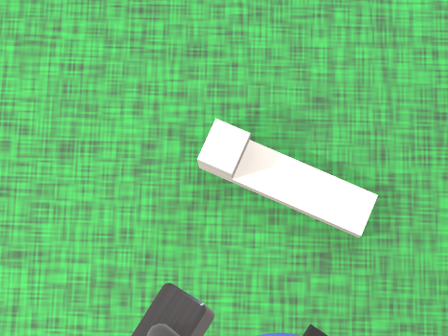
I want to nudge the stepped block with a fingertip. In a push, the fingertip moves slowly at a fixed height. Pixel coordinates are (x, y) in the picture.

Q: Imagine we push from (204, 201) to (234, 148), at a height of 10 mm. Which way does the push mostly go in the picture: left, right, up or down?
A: up

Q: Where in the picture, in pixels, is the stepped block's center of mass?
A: (270, 173)

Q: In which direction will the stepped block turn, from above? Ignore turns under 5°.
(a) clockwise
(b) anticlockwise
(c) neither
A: a
